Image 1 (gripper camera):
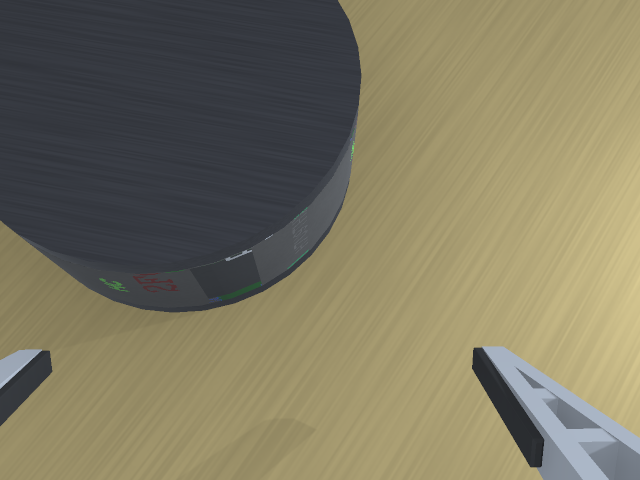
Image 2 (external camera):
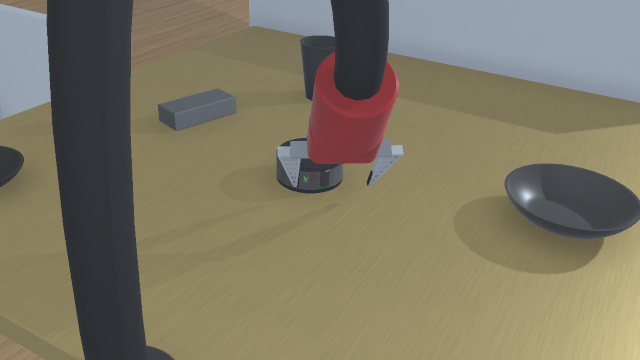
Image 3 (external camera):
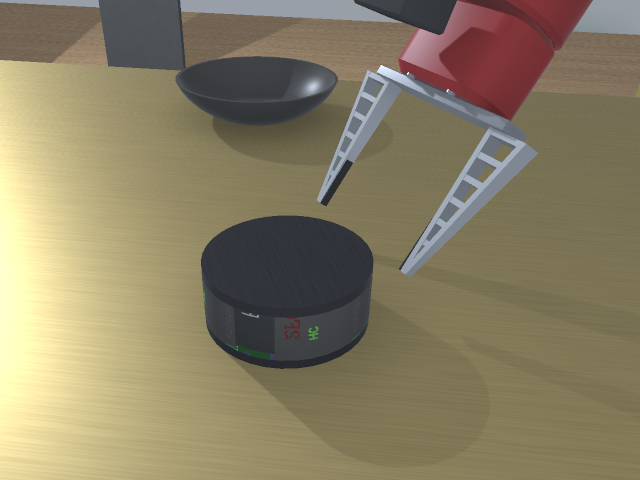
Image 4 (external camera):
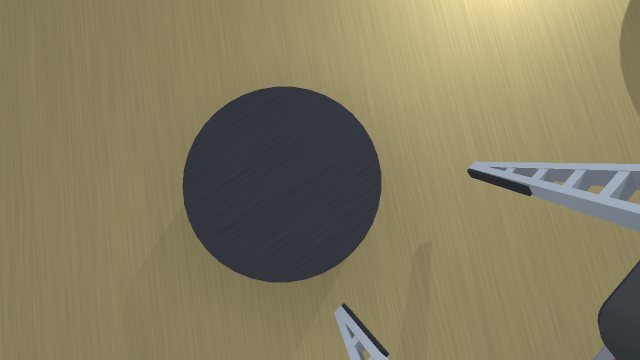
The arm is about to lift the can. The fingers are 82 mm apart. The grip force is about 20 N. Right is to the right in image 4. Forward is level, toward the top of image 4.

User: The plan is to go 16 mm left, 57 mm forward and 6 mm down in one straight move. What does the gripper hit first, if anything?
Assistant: The can
